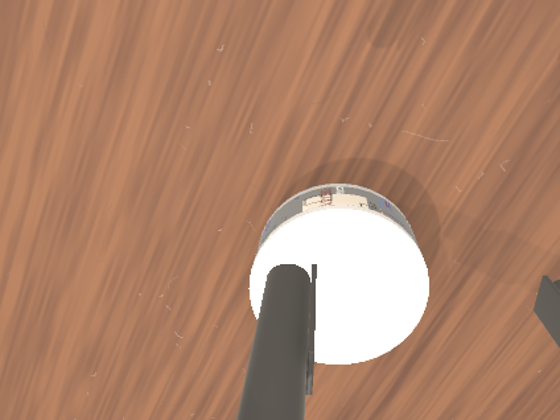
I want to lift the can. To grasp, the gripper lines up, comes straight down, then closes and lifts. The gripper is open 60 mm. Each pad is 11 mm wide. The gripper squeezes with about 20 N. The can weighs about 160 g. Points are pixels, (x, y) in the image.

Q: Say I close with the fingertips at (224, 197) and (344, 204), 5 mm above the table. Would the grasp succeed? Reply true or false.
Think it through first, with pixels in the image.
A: Way in: a finger hits the can at (374, 229).
Answer: false
